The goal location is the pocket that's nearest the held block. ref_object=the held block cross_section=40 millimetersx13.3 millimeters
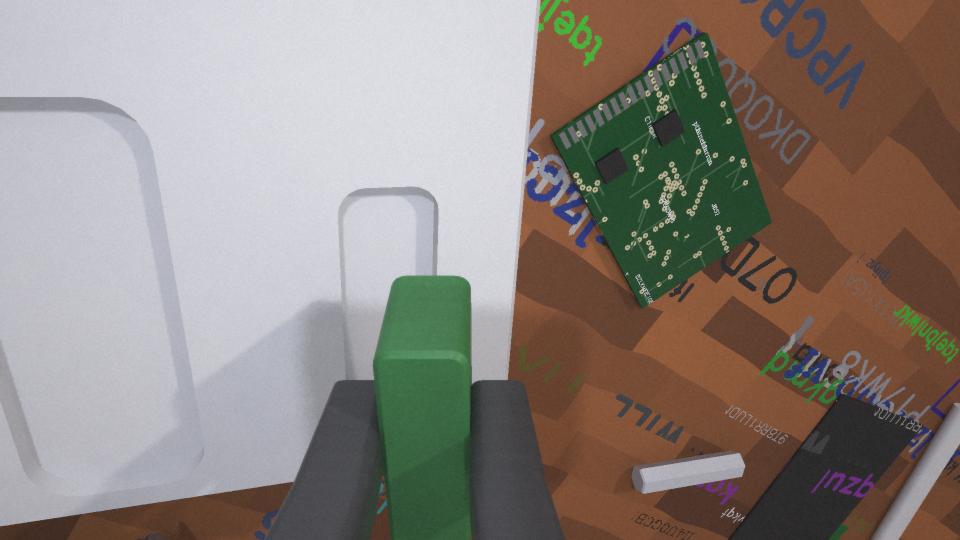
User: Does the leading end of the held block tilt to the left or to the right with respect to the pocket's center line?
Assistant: right
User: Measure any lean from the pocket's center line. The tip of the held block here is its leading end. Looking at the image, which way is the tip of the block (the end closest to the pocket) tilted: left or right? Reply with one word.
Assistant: right
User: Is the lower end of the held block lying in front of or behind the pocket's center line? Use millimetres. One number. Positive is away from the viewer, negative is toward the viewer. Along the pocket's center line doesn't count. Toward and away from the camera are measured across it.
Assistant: +8.1
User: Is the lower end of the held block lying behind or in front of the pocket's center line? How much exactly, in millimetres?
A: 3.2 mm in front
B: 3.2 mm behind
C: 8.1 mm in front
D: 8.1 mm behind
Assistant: D
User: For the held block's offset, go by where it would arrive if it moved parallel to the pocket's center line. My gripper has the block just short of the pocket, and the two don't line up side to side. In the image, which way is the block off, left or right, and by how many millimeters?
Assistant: Right, 3.6 mm
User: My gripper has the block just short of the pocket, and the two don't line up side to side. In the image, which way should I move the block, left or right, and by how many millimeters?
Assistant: Left, 3.6 mm
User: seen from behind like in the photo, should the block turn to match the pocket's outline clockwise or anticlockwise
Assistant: clockwise
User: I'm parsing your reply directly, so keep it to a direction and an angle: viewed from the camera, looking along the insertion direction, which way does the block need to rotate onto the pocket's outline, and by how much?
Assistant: clockwise 3°
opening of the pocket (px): (390, 298)
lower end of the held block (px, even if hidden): (435, 369)
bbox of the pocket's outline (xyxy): [337, 186, 438, 394]
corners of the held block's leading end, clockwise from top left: (396, 277), (466, 277), (468, 448), (408, 448)
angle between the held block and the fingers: 5°
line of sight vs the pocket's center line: 29°
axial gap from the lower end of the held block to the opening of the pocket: 16.1 mm
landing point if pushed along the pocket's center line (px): (418, 325)
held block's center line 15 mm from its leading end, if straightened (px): (454, 423)
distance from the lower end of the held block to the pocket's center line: 8.8 mm
